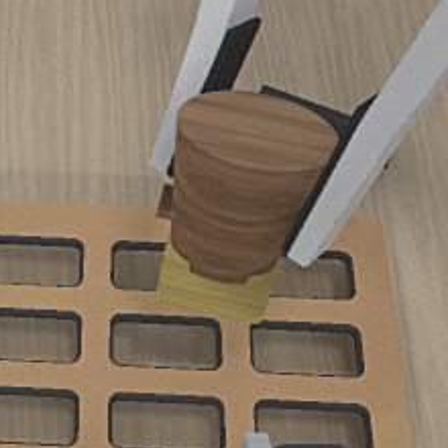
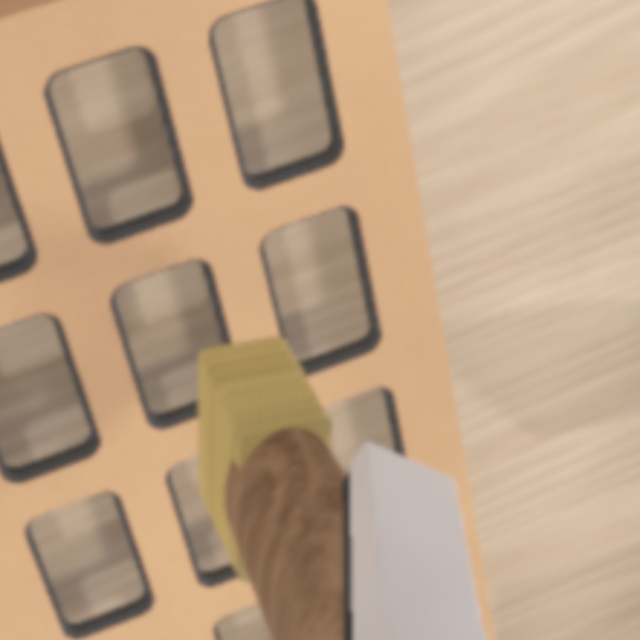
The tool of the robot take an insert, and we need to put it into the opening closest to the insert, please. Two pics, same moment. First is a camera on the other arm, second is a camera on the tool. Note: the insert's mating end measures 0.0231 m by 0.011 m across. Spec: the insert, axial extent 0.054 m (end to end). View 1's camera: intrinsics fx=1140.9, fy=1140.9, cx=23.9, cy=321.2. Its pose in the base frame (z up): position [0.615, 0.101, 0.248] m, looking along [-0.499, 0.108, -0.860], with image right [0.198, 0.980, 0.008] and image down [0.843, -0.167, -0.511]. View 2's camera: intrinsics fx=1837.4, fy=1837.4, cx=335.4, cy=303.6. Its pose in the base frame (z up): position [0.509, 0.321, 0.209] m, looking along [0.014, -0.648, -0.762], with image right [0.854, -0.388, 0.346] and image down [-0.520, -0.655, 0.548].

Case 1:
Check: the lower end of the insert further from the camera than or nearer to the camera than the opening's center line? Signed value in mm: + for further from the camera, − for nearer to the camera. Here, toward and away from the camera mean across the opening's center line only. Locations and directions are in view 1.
-0.4
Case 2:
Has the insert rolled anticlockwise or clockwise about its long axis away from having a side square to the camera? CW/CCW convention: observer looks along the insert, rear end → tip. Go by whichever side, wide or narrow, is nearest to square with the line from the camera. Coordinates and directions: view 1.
anticlockwise
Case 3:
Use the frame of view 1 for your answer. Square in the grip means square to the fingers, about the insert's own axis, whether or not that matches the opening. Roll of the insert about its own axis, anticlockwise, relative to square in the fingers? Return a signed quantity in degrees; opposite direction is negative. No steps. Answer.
+26
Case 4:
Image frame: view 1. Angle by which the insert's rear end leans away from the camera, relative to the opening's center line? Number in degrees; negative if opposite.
0
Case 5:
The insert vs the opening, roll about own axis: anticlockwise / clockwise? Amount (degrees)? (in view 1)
clockwise, 12°
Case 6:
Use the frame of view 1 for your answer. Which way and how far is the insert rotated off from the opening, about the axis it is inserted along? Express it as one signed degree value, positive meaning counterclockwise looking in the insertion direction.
-12°
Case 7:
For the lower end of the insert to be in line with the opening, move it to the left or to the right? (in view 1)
left
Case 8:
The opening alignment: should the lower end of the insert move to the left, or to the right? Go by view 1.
left
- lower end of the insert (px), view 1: [211, 293]
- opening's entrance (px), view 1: [165, 341]
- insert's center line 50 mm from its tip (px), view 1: [253, 145]
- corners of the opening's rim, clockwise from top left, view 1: [113, 316], [216, 321], [218, 367], [113, 362]
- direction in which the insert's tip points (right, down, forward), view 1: [-0.01, 0.51, 0.86]
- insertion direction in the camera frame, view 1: [-0.01, 0.51, 0.86]
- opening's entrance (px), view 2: [178, 346]
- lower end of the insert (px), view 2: [239, 413]
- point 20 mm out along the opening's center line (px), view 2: [222, 434]
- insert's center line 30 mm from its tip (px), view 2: [321, 573]
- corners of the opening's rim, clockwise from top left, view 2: [113, 293], [203, 261], [239, 396], [155, 428]
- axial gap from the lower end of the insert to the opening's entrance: 25.3 mm
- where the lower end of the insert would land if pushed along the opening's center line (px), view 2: [181, 302]
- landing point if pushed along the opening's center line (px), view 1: [195, 350]
